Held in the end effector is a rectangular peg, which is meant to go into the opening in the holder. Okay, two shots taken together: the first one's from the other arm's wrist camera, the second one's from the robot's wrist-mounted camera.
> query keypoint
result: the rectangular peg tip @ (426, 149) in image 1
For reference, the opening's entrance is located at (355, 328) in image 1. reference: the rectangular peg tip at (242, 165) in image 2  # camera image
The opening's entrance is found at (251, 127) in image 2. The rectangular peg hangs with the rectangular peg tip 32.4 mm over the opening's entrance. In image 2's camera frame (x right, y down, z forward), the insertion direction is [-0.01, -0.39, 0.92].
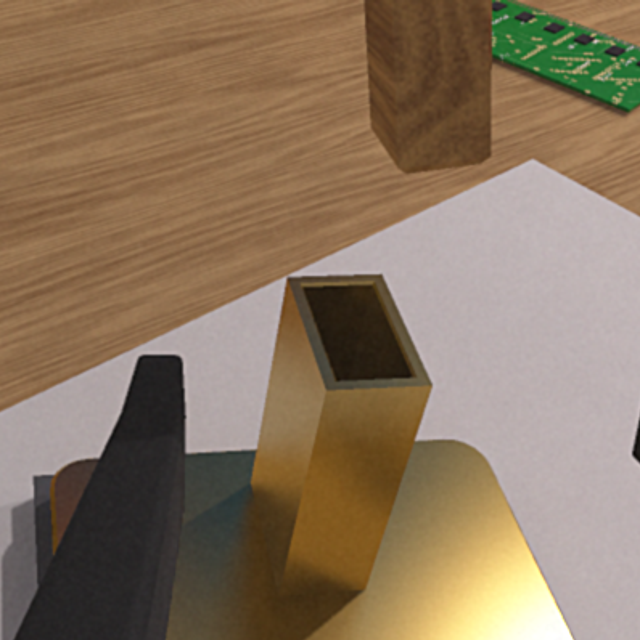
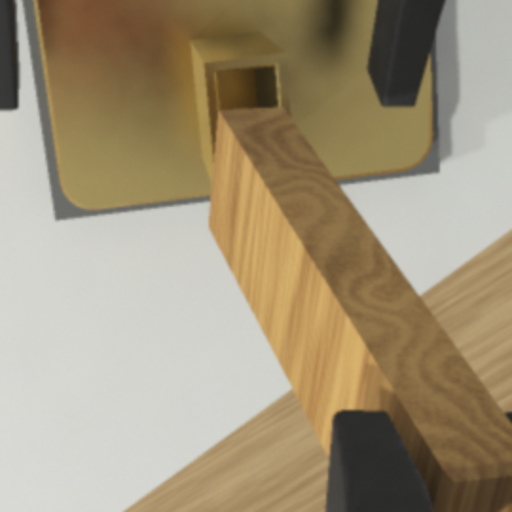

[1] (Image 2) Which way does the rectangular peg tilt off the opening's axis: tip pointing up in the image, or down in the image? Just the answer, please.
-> Up
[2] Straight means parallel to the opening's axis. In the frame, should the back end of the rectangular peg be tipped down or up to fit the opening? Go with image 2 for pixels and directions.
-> up
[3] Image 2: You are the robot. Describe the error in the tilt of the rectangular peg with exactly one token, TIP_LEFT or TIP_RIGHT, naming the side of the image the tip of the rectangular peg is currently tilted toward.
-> TIP_LEFT
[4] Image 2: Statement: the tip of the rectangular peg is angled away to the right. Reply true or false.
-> false
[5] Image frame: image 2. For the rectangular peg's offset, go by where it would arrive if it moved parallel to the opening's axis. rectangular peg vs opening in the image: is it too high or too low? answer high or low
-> low
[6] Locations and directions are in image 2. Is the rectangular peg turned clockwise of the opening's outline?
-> Yes.
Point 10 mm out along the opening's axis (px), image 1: (367, 280)
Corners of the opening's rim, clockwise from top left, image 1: (303, 284), (372, 282), (414, 376), (337, 379)
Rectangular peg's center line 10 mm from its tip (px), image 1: (424, 79)
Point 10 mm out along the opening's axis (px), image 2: (255, 135)
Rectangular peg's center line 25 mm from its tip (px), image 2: (281, 229)
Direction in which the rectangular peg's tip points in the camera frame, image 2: [-0.21, -0.62, 0.76]
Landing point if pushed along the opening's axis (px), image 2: (229, 138)
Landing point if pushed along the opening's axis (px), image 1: (381, 320)
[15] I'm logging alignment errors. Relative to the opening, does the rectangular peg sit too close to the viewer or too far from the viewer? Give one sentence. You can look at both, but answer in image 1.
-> It sits too far from the viewer.
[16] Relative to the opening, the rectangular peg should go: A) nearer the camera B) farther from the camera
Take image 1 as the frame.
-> A
